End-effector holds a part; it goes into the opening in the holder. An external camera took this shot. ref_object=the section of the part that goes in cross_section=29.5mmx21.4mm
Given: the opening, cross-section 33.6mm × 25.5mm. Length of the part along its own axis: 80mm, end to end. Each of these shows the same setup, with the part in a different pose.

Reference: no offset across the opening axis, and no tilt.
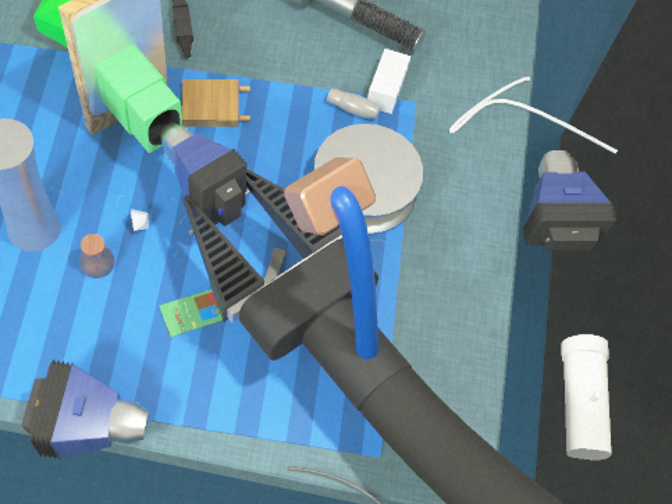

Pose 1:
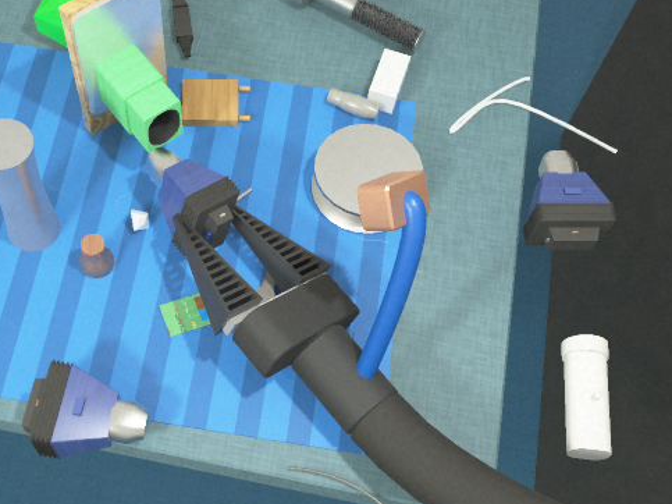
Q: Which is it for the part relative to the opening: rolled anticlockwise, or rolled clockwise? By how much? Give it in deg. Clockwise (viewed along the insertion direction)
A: 14 deg clockwise
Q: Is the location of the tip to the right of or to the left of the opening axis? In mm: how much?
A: 19 mm left
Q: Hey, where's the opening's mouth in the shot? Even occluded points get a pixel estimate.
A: (164, 127)

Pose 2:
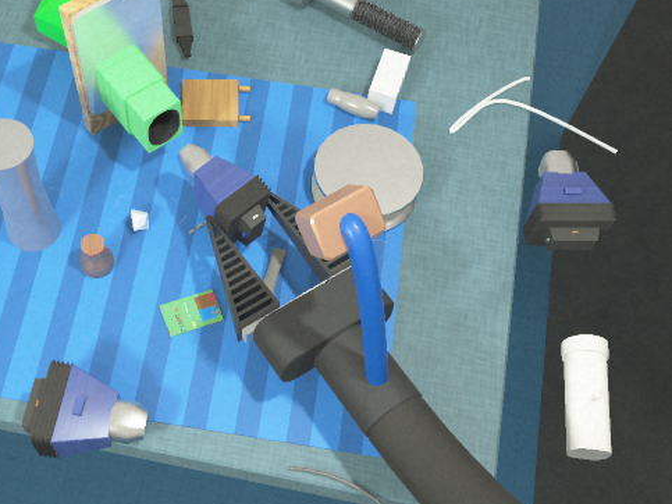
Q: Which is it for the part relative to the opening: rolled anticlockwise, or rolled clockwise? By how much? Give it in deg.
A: 1 deg anticlockwise
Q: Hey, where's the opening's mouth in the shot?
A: (164, 127)
